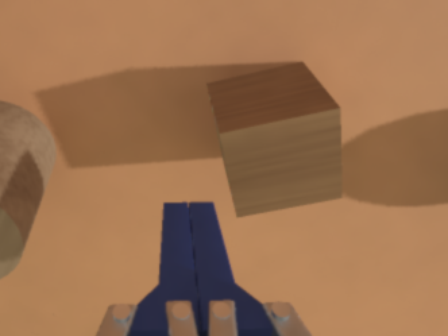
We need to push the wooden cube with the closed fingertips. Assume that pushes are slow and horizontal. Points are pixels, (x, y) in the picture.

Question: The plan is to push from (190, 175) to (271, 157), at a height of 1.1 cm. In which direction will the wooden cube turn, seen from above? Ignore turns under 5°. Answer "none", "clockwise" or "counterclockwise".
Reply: counterclockwise
